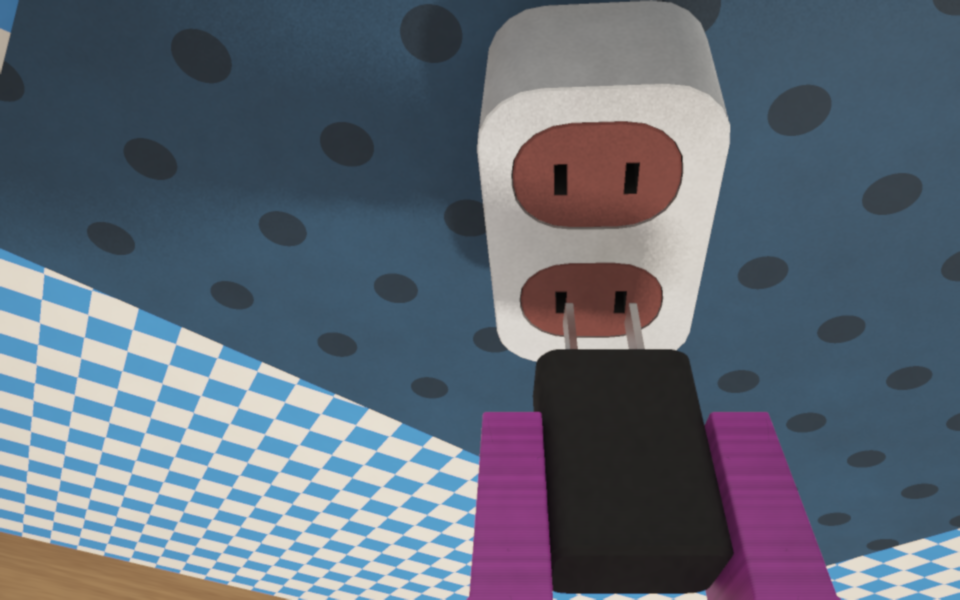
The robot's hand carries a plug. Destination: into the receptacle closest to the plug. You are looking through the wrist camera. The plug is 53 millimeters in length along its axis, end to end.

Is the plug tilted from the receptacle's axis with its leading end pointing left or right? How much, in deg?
4 degrees left

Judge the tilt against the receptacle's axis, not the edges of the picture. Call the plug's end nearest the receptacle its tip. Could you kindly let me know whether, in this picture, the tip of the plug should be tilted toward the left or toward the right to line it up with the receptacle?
The tip should be tilted toward the right.

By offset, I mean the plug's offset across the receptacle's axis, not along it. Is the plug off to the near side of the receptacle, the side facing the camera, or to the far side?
near

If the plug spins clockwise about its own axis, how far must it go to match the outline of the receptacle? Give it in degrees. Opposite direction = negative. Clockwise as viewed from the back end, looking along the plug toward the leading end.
-5

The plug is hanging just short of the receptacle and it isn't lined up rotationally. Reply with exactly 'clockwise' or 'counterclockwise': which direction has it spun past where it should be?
clockwise

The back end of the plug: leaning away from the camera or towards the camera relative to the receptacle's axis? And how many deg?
1 degree away

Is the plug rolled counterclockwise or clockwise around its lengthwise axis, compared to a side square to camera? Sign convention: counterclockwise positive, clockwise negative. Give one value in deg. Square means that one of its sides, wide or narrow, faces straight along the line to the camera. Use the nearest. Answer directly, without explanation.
-12
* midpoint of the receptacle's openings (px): (590, 302)
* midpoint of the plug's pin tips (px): (598, 311)
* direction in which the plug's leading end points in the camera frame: [0.00, -0.77, 0.64]
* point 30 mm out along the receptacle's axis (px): (594, 421)
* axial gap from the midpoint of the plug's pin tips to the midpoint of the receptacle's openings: 7.5 mm
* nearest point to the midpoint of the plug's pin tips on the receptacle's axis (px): (591, 329)
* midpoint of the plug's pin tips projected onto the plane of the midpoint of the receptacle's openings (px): (597, 284)
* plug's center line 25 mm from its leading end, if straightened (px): (603, 417)
